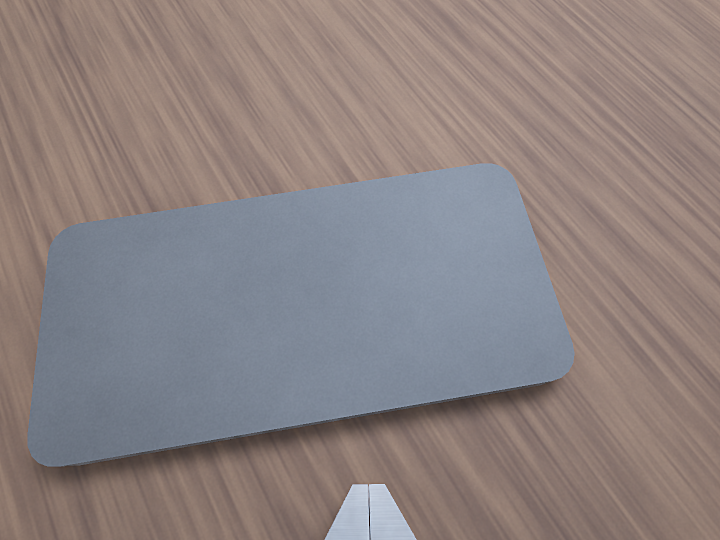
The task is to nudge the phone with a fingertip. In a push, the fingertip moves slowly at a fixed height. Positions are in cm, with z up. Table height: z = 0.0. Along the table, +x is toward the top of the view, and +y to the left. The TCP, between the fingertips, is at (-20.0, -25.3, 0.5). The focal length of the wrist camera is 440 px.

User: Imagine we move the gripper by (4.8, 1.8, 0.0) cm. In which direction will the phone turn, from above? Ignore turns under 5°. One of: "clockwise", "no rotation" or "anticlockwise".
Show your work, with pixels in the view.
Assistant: The push goes from (368, 496) to (310, 327).
In the view, it goes mostly up.
The center of mass is at (299, 300).
The push's line passes through the center of mass.
Pushing up, through the center of mass, slides it with almost no turn.
Answer: no rotation

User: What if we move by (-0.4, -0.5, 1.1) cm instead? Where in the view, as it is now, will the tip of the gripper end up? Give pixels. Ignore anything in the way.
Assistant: (388, 518)

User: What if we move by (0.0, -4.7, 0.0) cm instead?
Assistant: (538, 496)
